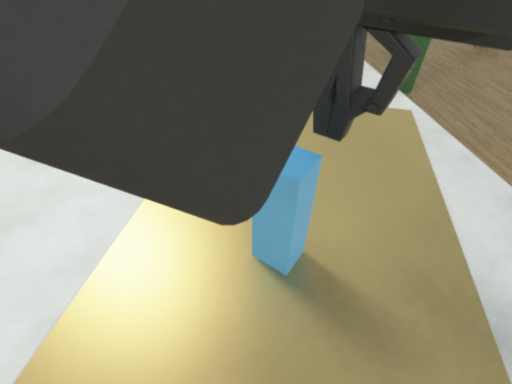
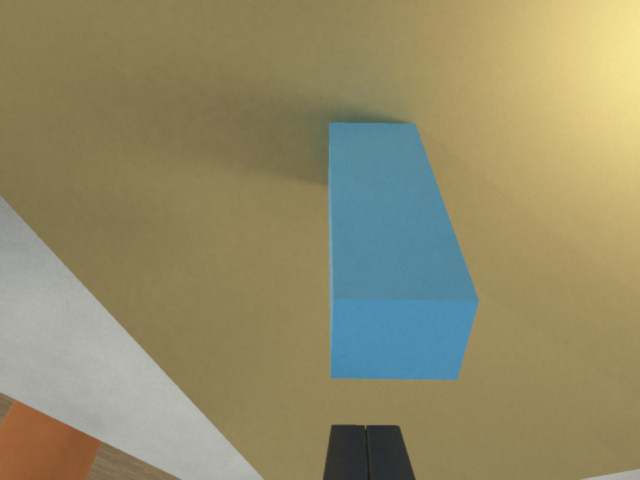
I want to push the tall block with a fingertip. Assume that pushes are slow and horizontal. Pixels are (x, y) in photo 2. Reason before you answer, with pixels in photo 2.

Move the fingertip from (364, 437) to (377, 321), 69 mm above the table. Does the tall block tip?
Center of mass: (381, 226)
The push is 69 mm up, and the edge of the base is 11 mm past the center of mass.
Tipping takes table friction over about 0.2, and most tables have more.
Answer: Yes.
